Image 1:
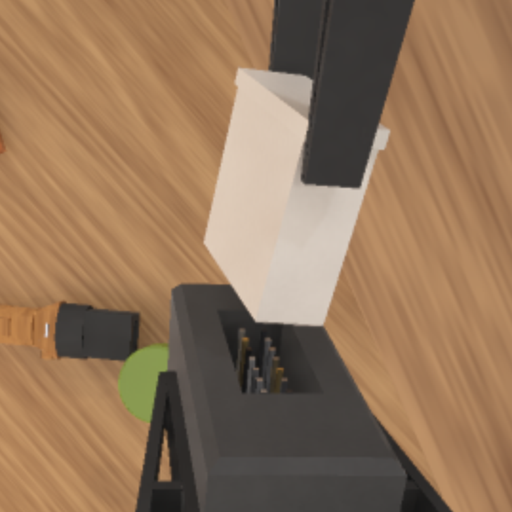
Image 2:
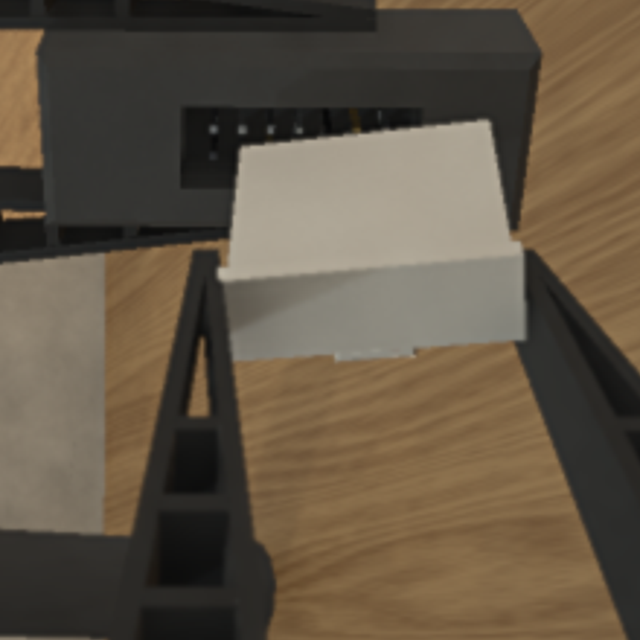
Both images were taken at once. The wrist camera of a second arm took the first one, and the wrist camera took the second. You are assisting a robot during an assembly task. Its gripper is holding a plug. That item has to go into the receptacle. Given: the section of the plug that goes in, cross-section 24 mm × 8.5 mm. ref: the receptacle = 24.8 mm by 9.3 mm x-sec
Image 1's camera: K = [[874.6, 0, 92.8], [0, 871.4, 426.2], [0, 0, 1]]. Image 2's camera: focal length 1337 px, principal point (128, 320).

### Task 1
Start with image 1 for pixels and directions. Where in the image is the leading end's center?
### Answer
(258, 282)
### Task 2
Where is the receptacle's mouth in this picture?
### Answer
(265, 347)
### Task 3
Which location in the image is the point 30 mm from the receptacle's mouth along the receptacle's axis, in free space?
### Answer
(292, 97)
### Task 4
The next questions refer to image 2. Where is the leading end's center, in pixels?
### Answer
(366, 169)
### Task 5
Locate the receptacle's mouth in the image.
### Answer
(299, 149)
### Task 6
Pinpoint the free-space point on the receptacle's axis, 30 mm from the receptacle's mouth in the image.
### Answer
(311, 285)
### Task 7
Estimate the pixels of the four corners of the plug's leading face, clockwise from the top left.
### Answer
(241, 145), (488, 118), (491, 193), (253, 216)
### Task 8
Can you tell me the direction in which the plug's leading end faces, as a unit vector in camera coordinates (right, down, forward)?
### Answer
[0.12, -0.61, 0.78]
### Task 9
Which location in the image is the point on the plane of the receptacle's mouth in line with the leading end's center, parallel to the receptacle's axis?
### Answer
(361, 145)
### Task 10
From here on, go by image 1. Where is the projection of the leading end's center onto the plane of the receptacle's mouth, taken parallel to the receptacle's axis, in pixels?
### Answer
(253, 327)
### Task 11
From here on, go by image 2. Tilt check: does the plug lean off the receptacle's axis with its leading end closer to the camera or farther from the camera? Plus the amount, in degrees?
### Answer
7.4° closer
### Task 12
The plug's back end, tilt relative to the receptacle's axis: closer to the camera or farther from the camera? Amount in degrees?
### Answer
7.4° farther
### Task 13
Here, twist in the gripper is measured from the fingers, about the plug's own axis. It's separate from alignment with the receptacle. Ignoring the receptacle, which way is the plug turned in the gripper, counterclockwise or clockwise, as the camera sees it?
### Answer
It's turned counterclockwise in the gripper.
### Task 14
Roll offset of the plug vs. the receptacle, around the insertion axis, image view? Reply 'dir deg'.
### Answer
ccw 9.2
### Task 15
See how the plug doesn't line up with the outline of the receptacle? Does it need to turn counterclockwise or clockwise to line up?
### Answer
clockwise
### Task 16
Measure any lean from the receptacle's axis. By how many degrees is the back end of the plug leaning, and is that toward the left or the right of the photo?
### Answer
4.2°, toward the left.
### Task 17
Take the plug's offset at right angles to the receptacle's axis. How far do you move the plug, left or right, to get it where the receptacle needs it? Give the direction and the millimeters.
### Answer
6 mm left
